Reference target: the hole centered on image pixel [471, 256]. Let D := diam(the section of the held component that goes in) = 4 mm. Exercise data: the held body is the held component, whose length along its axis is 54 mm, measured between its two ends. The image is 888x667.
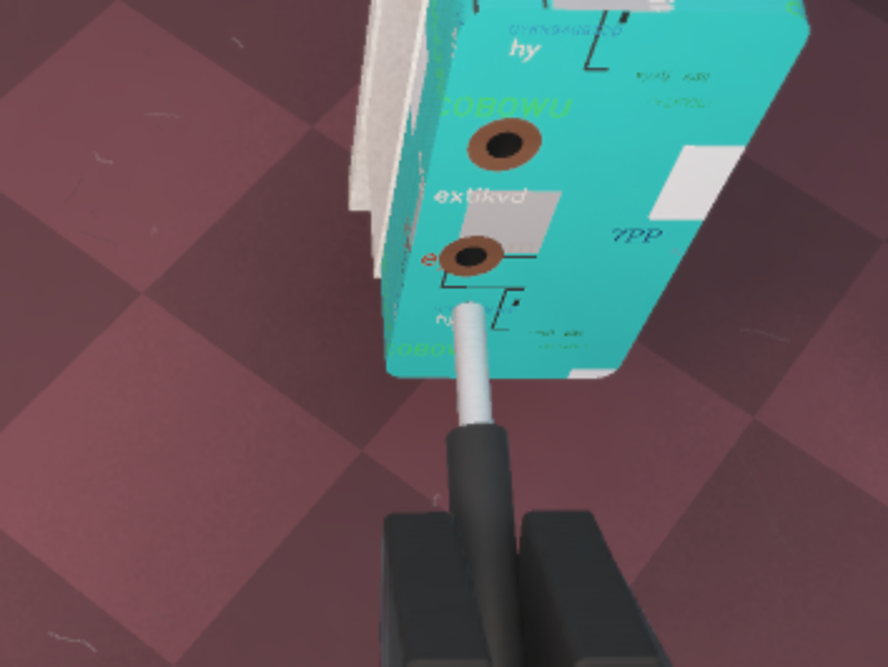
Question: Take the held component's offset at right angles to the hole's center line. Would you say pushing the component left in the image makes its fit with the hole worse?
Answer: Yes
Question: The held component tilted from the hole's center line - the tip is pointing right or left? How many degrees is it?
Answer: 1° right
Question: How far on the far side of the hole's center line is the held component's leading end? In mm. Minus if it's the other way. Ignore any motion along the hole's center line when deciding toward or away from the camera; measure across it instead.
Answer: -10
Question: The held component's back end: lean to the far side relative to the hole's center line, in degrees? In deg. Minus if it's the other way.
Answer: 2
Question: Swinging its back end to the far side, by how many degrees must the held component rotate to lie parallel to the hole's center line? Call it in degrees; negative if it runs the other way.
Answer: -2
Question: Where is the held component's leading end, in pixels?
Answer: (468, 307)
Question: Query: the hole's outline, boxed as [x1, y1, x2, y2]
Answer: [455, 246, 487, 266]
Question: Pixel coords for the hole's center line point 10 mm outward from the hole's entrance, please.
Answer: (476, 318)
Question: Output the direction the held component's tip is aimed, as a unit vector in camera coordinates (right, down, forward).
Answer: [-0.01, -0.95, 0.32]
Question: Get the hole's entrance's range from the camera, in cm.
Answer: 16.6 cm
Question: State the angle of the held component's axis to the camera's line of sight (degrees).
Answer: 58
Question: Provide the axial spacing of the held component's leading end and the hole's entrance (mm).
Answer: 15
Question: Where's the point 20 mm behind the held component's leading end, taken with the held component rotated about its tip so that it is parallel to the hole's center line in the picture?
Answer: (480, 449)
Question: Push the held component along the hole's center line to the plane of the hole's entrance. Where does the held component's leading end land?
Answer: (459, 211)
